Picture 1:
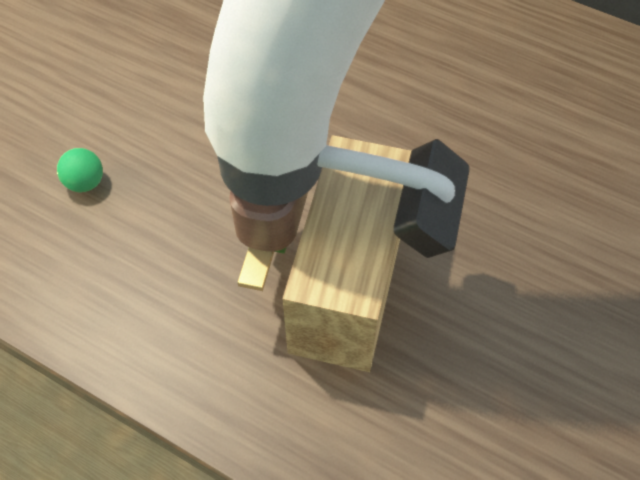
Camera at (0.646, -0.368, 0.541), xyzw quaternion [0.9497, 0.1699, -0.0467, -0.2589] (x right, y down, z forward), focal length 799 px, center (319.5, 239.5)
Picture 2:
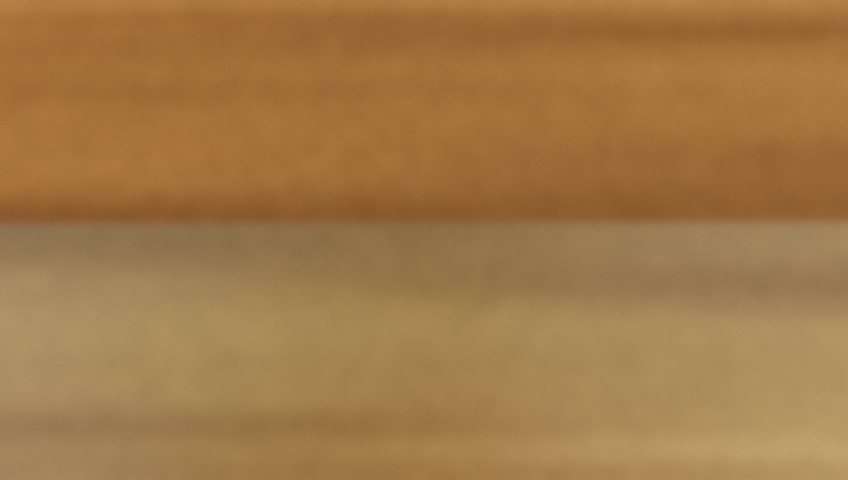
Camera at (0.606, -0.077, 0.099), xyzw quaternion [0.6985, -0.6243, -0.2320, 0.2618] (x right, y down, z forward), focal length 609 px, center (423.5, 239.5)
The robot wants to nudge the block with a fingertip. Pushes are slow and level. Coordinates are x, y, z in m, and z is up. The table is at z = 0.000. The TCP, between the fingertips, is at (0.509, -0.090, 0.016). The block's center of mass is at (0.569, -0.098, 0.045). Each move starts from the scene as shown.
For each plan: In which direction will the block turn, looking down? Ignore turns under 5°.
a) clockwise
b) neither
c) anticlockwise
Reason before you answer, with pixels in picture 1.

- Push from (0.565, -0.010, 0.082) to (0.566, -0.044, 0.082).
Center of mass: (350, 254)
Path: (386, 128) to (373, 165)
Looking along the push, its line passes 0.001 m right of the center of mass.
That leaves almost no lever to turn it.
Answer: b

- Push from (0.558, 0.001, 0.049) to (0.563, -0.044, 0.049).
Center of mass: (350, 254)
Path: (379, 142) to (367, 190)
The line of the push goes through the center of mass.
That leaves almost no lever to turn it.
Answer: b
